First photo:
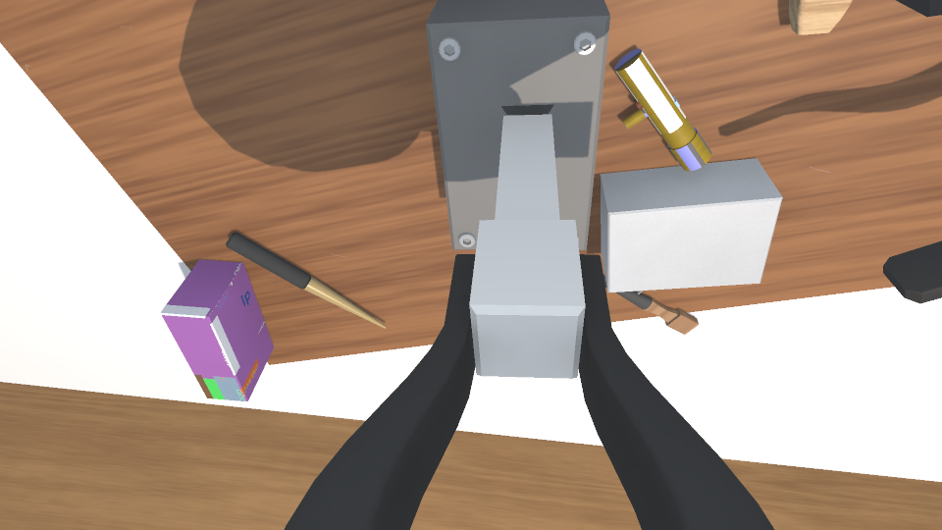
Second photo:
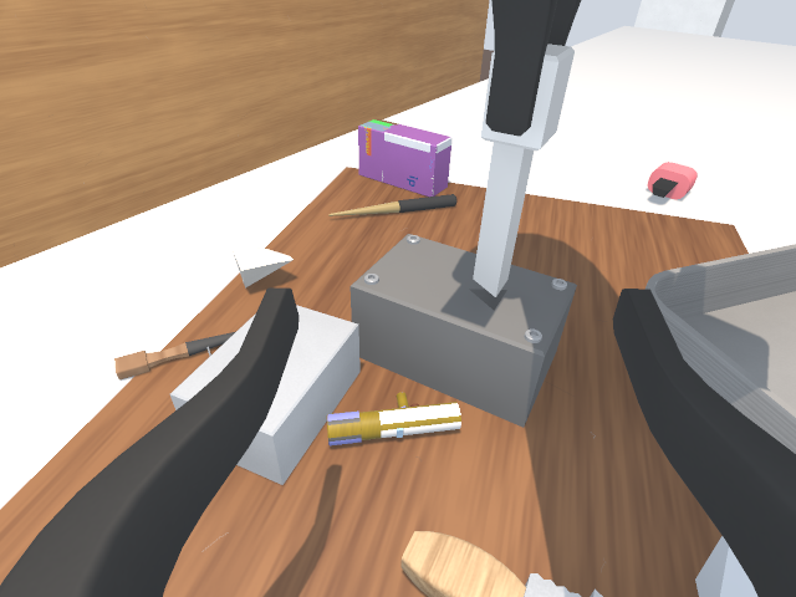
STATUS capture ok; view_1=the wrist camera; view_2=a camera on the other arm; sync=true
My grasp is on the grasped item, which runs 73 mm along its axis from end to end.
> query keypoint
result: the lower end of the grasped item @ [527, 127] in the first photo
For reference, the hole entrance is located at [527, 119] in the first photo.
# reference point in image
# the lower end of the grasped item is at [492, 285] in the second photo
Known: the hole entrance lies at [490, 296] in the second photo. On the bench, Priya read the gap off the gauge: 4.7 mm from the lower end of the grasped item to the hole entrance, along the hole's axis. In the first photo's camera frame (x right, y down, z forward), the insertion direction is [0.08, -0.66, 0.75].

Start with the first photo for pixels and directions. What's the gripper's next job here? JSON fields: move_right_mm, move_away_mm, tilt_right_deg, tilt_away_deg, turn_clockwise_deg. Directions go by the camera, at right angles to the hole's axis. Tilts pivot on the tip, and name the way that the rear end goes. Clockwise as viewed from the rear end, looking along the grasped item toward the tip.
{"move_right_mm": 0.0, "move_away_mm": 0.0, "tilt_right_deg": 0, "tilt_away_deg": 0, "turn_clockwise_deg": 0}
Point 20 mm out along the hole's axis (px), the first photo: [527, 157]
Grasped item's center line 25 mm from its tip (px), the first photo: [527, 179]
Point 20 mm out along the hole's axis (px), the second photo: [499, 246]
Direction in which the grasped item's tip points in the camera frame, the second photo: [-0.03, 0.79, 0.61]
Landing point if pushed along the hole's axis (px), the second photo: [490, 296]
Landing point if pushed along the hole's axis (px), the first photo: [527, 119]
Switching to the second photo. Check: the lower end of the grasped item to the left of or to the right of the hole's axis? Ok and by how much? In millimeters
0.0 mm
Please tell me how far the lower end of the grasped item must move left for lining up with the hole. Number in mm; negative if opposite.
0.0
